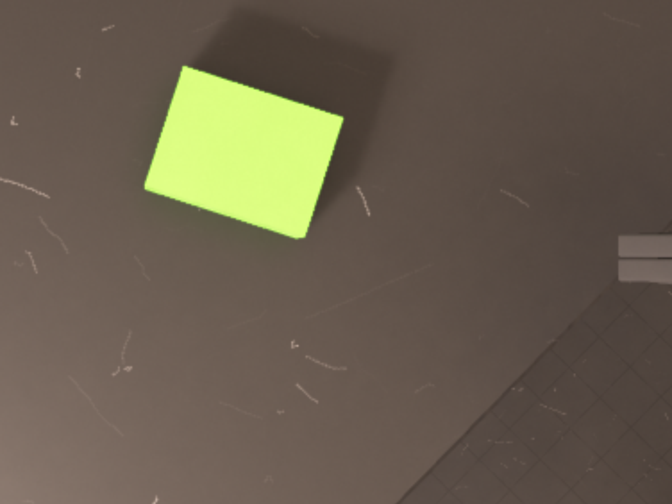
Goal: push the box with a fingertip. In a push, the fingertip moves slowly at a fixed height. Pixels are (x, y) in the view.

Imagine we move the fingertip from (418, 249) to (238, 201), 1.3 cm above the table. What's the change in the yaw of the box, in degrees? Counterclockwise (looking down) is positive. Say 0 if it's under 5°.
-26
